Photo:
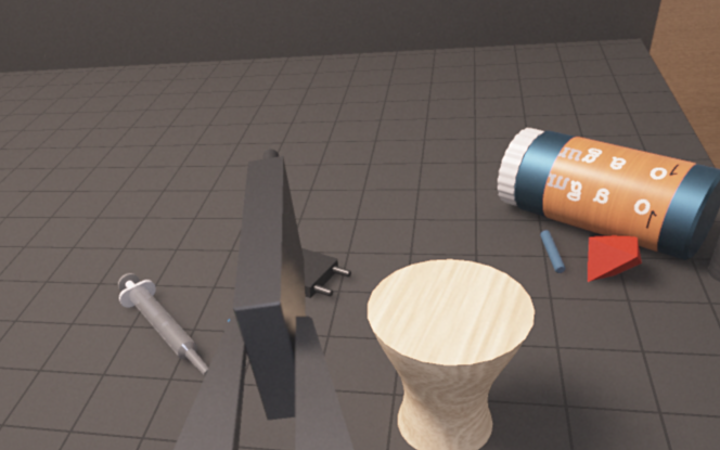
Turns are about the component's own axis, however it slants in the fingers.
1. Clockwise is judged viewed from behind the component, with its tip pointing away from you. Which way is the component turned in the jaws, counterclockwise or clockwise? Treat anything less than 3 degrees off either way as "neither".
Counterclockwise
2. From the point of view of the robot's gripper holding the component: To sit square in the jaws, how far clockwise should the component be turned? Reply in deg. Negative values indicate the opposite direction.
+10
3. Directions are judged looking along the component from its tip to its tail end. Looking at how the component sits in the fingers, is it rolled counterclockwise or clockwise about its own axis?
Clockwise
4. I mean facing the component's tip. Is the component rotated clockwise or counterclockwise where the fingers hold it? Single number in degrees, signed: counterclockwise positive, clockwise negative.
-10
